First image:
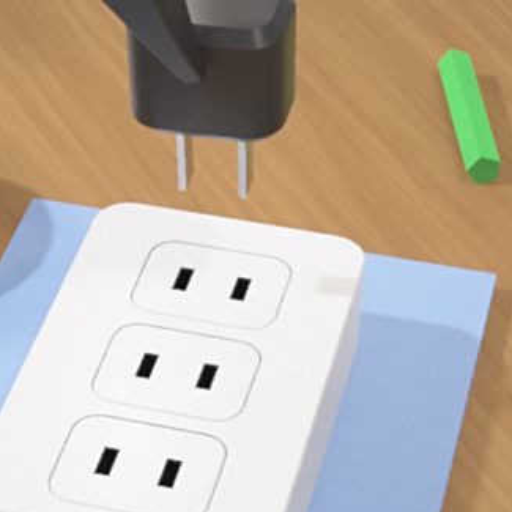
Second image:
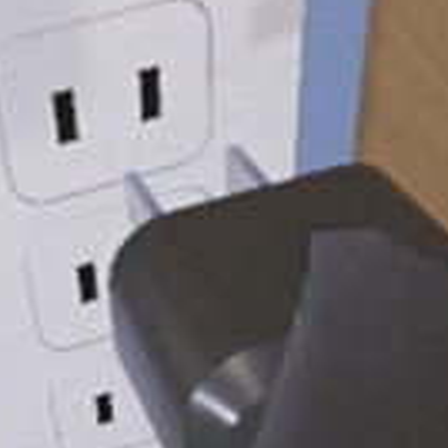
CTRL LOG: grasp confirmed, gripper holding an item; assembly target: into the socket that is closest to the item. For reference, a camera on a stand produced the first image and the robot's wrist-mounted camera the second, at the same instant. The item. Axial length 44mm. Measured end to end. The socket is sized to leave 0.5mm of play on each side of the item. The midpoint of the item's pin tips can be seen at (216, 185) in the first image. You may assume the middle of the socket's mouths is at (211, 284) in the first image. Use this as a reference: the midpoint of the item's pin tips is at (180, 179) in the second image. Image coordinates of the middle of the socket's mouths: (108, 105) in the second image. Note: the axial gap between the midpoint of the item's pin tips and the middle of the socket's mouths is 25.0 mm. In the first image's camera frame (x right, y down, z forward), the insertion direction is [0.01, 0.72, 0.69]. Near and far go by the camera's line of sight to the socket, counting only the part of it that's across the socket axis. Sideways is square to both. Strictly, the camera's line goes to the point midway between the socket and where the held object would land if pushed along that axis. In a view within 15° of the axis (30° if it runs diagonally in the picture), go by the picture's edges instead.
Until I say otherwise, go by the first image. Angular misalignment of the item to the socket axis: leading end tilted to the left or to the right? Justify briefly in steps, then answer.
Leading end at (216, 185)
30 mm back along its center line: (212, 62)
If it were straight, that would be at (219, 60)
The difference has a component of 7.3 px to the left
At about 5.11 px/mm, that's 7.3 / 5.11 = 1.4 mm
Its rear end leans asin(1.4 / 30) = 3° that way, so its leading end points to the right
So: Right

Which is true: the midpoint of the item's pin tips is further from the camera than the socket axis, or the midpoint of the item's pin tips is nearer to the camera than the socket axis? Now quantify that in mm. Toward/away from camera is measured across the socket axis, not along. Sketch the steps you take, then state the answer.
The first image: leading end at (216, 185), socket at (211, 284)
The second image: leading end at (180, 179), socket at (108, 105)
Let g be the gap along the axis, d the offset away from the first image's camera, and s the offset to the right in the first image
s ≈ 0.4 mm
In the first image it looks 20.2 mm out along the axis: 0.78 g + 0.63 d = 20.2
In the second image it looks 12.2 mm out along the axis: 0.52 g - 0.81 d + 0.27 s = 12.2
Solving: g = 25.0 mm, d = 1.1 mm
So: Further, 1.1 mm

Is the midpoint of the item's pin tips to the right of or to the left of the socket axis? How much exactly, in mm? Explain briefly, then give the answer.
Leading end at (216, 185), socket at (211, 284)
Gap along the axis ≈ 25.0 mm
Pushed straight in, it lands at (213, 280)
Its miss has a component of 1.8 px to the right
Scale that way ≈ 4.66 px/mm
Offset = 1.8 / 4.66 = 0.4 mm
So: Right, 0.4 mm
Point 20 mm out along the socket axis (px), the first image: (213, 208)
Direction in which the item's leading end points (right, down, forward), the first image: [0.06, 0.71, 0.70]
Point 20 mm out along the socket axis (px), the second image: (164, 170)
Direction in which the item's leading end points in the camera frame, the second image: [-0.27, -0.66, 0.70]
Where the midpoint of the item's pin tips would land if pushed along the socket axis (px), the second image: (108, 97)

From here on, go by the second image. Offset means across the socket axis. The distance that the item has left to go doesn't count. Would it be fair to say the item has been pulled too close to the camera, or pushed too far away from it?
pulled

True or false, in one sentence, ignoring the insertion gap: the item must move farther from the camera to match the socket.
True, it must move farther from the camera.
